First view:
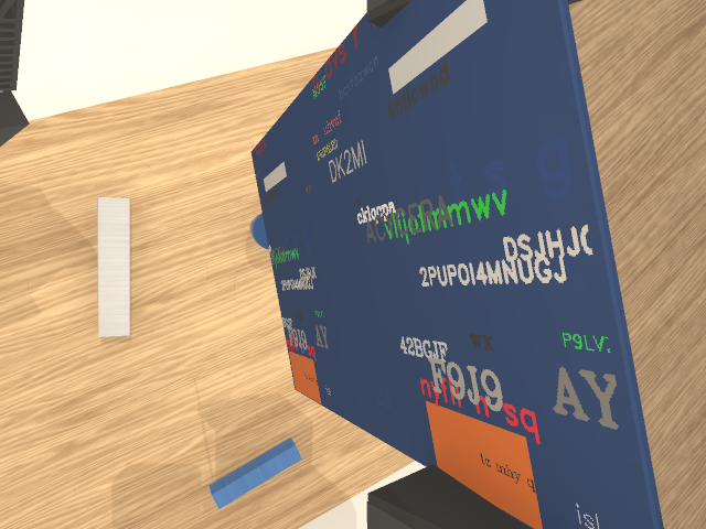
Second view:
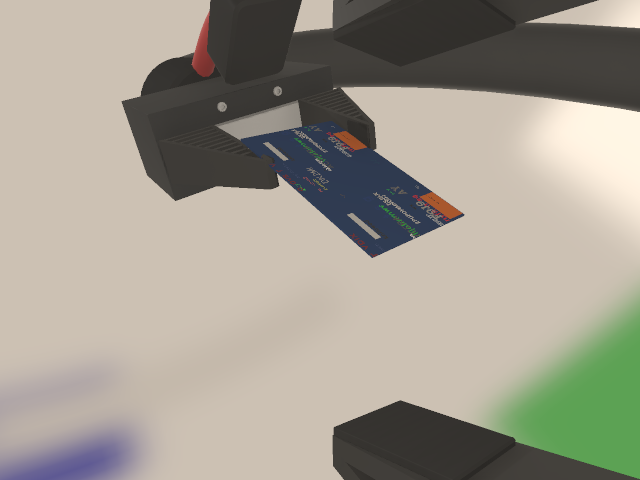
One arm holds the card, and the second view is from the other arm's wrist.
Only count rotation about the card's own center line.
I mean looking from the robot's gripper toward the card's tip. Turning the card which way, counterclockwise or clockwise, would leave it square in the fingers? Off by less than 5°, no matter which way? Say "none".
clockwise
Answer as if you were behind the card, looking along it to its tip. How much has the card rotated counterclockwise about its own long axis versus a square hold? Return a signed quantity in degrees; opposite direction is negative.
10
